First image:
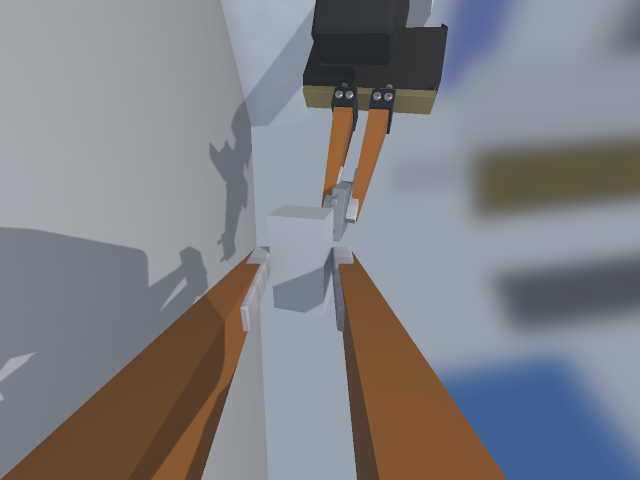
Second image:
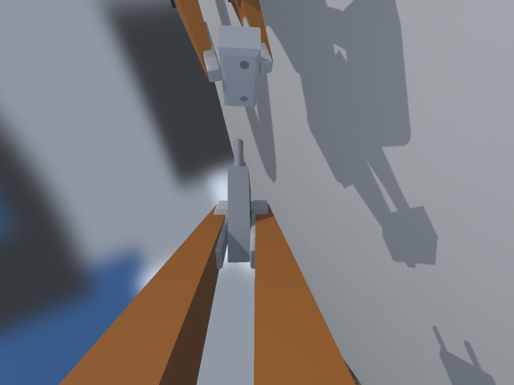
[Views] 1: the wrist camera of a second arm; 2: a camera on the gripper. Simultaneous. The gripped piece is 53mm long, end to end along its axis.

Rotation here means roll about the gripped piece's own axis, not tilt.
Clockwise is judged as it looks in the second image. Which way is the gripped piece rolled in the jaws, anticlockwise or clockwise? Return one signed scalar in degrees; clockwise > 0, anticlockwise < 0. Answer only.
0
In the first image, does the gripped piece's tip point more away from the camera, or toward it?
toward
